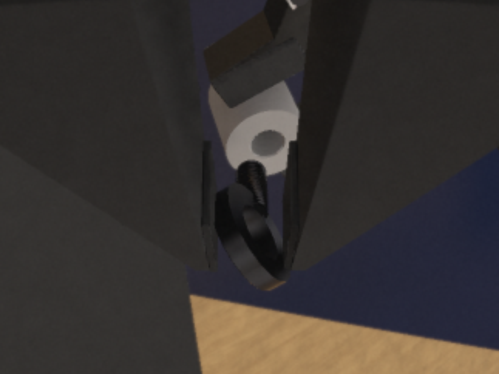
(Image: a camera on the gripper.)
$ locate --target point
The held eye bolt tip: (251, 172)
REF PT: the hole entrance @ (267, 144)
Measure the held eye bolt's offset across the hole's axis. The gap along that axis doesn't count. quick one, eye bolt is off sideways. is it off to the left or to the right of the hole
to the left
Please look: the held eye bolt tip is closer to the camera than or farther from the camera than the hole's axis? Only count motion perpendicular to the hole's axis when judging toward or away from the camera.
closer
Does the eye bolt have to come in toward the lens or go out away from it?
out
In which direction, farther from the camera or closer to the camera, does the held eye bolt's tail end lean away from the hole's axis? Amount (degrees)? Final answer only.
16 degrees closer
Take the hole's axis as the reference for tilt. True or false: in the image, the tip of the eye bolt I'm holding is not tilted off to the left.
True
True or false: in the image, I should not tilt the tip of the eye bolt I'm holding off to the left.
False
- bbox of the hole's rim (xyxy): [251, 131, 283, 157]
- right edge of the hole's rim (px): (283, 138)
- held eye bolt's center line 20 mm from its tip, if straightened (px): (271, 228)
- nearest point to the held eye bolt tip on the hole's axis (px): (277, 168)
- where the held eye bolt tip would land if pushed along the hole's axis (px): (242, 147)
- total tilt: 18 degrees
